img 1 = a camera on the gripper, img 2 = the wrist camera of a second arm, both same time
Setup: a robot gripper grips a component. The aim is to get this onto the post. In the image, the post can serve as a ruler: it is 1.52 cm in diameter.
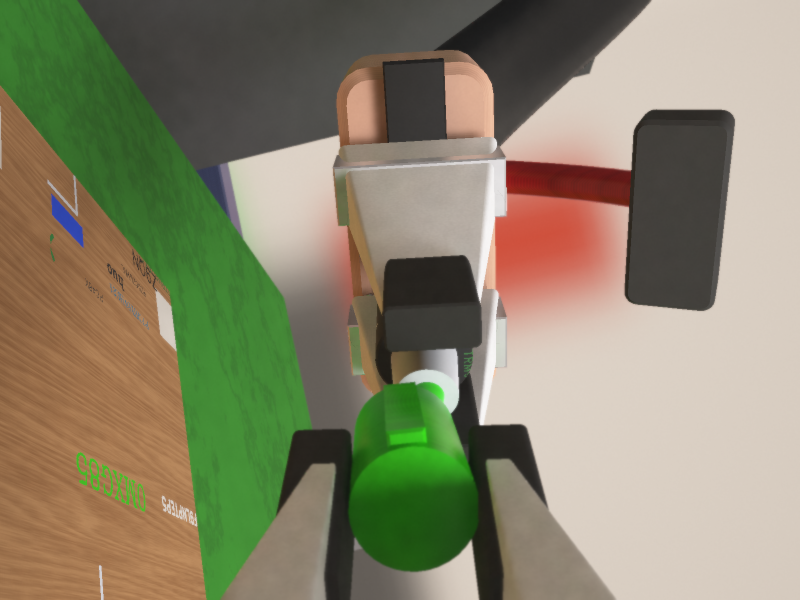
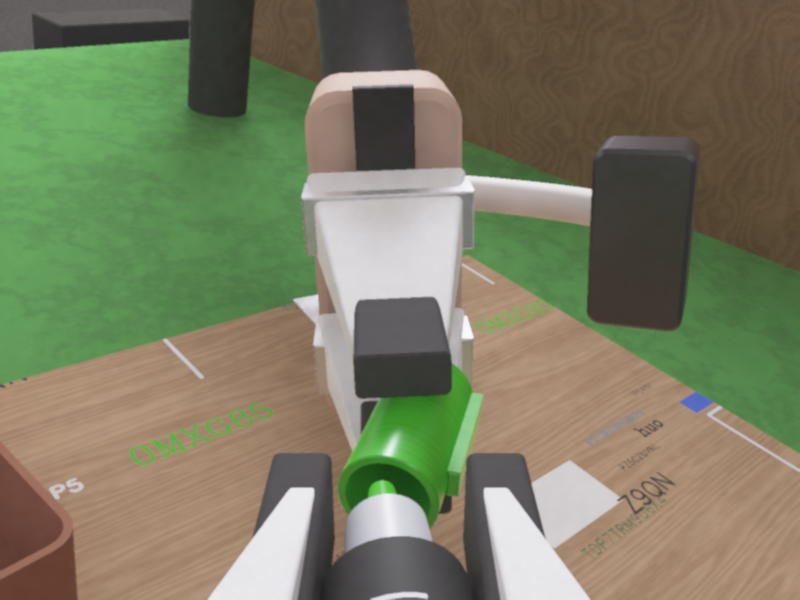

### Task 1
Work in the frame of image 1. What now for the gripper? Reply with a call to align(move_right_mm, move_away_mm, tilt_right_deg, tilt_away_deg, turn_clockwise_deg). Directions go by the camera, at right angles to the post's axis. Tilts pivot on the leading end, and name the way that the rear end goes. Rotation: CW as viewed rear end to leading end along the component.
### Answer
align(4.8, 1.2, -2, 20, 0)
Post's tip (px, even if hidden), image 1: [428, 425]
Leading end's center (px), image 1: [404, 433]
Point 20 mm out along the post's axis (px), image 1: [433, 493]
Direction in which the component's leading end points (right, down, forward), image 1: [-0.03, -0.14, 0.99]
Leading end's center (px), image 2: [387, 499]
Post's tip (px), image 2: [381, 491]
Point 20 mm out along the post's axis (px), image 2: [374, 429]
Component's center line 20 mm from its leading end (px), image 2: [412, 437]
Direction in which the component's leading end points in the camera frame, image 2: [-0.25, 0.43, -0.87]
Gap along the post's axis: 3.8 mm
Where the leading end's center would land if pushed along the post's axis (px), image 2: [389, 512]
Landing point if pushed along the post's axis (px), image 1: [404, 421]
